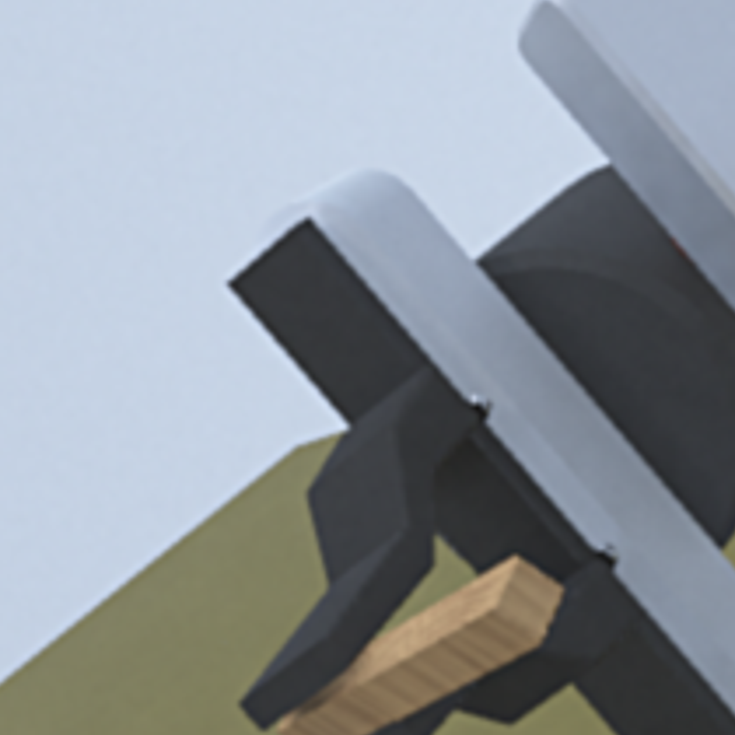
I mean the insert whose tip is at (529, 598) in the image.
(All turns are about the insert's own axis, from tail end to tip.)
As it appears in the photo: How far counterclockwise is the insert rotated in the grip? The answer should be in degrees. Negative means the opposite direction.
16

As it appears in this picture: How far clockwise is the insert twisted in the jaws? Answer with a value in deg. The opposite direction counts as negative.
-16

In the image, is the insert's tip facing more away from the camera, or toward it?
toward

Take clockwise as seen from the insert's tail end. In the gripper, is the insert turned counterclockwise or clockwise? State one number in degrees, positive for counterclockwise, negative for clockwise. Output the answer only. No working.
-16

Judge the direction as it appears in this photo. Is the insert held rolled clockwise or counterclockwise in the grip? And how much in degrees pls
16° counterclockwise
